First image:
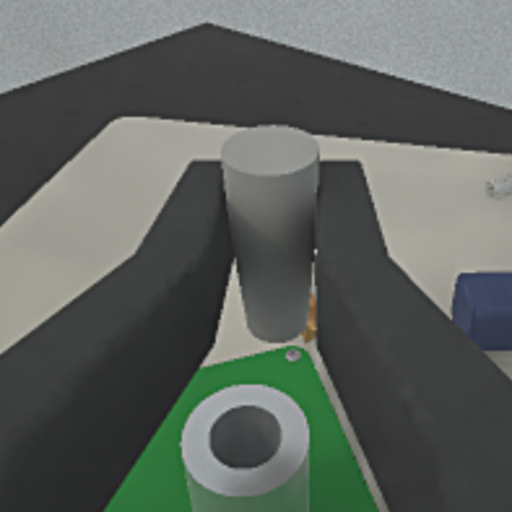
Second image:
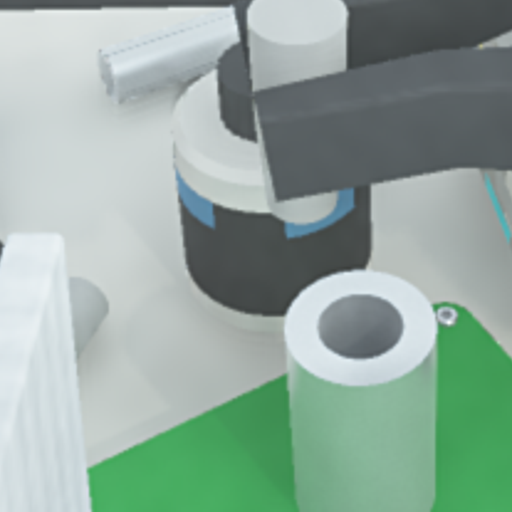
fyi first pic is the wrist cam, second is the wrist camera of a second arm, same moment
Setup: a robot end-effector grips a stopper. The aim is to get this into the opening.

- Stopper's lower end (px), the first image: (277, 320)
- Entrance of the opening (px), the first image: (245, 435)
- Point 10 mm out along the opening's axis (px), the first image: (242, 403)
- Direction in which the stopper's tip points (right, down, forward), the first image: [0.01, 0.82, 0.58]
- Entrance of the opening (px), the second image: (360, 326)
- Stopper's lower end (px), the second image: (301, 198)
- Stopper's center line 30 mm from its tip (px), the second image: (298, 52)
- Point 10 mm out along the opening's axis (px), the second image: (359, 283)
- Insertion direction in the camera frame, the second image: [0.02, 0.83, 0.55]
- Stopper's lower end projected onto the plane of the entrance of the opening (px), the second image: (307, 305)
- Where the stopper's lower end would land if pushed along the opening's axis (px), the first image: (280, 403)
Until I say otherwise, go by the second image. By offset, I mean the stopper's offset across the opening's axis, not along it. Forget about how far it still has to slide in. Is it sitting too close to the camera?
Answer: No
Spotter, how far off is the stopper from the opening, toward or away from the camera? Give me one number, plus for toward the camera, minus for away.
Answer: -5.3 mm
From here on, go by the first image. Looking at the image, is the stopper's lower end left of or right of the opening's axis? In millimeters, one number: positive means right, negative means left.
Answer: 7.5
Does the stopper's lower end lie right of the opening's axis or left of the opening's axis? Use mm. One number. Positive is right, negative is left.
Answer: 7.5
